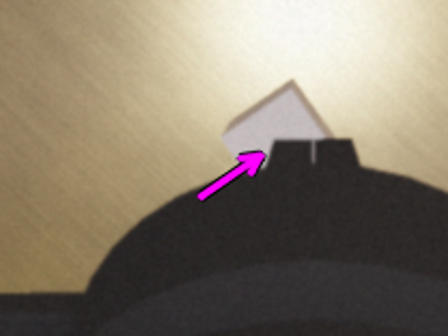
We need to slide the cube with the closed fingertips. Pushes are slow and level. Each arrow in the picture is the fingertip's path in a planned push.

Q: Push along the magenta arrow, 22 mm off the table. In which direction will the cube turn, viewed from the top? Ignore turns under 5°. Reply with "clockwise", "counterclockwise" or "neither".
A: neither

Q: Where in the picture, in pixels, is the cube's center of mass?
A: (282, 138)

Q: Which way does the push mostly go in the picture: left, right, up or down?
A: right

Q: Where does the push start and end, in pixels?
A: From (201, 196) to (260, 155)
